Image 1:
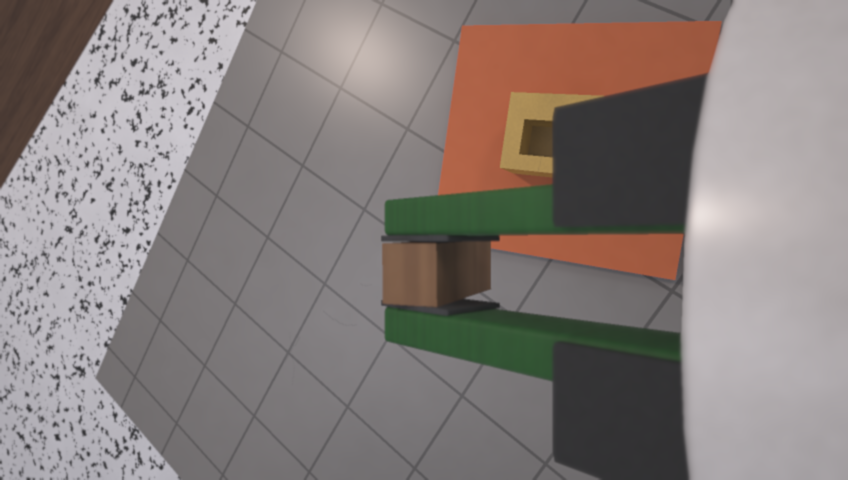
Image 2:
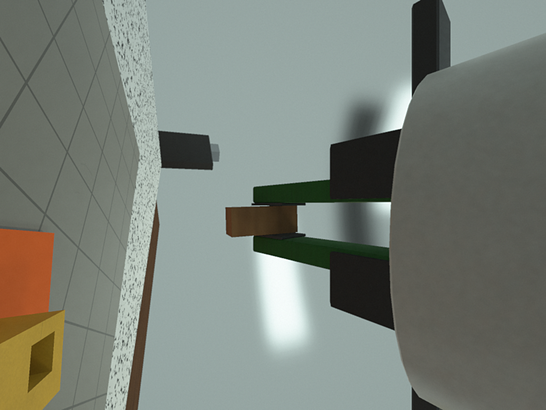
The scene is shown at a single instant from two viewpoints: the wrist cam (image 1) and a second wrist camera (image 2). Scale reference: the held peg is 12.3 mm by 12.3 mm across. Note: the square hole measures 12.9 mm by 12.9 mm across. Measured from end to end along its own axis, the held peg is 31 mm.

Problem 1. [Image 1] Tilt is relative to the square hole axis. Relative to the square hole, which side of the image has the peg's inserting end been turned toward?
Right
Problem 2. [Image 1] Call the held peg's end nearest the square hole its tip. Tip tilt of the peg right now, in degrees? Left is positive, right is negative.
-3°
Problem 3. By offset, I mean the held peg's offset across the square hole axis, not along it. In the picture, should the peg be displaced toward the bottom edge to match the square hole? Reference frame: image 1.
No
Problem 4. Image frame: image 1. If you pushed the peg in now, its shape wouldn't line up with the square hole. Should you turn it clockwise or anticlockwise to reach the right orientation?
Turn it clockwise.
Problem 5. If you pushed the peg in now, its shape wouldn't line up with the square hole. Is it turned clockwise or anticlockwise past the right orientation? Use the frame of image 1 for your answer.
It's turned anticlockwise past it.
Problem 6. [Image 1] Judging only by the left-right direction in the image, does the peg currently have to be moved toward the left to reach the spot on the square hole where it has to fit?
No
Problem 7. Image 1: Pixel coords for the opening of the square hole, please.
x=539, y=138
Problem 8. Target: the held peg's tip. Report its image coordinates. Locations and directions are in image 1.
x=468, y=264
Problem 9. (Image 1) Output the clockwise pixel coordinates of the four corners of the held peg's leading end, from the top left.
x=445, y=239, x=490, y=239, x=491, y=289, x=446, y=287
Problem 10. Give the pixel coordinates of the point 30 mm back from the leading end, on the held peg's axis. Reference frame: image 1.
x=410, y=274
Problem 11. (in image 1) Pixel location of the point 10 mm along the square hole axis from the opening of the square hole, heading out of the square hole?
x=532, y=132
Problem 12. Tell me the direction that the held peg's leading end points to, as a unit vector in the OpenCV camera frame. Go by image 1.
[0.46, -0.02, 0.89]
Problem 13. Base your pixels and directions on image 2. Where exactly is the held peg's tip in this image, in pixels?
x=228, y=221
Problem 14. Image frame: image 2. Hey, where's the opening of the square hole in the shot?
x=42, y=359
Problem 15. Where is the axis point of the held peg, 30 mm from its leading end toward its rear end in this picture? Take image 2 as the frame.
x=290, y=218
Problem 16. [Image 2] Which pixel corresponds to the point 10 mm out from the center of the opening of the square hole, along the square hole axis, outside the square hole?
x=80, y=352
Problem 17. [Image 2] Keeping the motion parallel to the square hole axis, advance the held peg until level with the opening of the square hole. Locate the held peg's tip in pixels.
x=49, y=227
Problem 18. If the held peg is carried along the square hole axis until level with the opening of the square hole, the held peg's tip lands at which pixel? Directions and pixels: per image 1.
x=525, y=255
